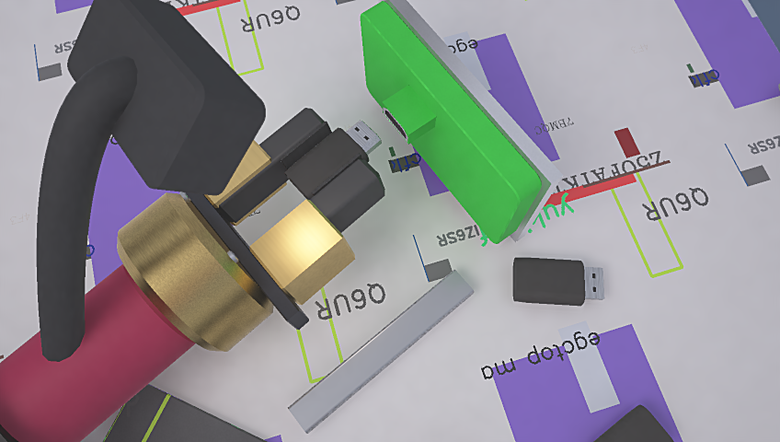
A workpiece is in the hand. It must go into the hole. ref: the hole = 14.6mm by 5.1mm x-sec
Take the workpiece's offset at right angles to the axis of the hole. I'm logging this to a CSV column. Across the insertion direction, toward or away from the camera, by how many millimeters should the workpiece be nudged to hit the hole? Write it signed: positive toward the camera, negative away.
11.3
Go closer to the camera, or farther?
Closer.
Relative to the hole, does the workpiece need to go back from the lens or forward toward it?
Forward toward the lens, 11.3 mm.
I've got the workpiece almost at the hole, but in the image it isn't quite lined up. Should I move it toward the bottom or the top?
bottom
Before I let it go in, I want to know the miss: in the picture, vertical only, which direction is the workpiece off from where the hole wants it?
Up
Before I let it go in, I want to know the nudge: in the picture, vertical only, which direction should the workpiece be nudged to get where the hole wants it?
Down
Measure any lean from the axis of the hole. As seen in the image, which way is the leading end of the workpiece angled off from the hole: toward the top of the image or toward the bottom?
top
